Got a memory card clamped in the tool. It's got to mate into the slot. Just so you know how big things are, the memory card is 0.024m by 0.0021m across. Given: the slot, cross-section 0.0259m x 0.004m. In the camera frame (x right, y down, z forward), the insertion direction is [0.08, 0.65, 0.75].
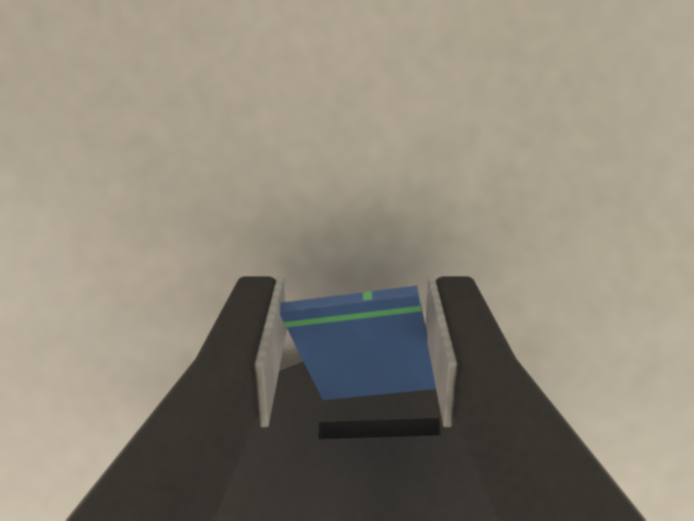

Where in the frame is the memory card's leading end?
(379, 390)

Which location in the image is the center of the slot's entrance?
(379, 428)

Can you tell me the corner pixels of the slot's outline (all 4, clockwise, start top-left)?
(319, 421), (439, 417), (440, 435), (318, 439)

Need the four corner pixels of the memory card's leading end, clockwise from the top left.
(323, 391), (436, 380), (437, 389), (323, 400)

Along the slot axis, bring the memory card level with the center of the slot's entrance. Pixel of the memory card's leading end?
(381, 408)

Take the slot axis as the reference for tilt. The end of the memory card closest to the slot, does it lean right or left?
It leans right.

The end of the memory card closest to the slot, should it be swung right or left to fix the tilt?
It should be swung left.

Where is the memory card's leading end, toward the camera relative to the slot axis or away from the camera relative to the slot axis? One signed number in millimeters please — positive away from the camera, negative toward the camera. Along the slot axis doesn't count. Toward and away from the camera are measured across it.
5

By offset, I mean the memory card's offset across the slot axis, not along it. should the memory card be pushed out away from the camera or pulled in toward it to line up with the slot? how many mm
pulled in toward the camera, 5 mm

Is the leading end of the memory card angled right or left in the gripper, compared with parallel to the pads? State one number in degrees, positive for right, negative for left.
11.6

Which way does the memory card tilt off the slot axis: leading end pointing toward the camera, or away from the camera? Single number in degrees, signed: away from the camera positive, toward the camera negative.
-0.9

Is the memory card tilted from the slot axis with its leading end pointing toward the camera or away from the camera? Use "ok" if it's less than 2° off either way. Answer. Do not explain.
ok

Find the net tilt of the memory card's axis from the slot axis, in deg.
7.3°
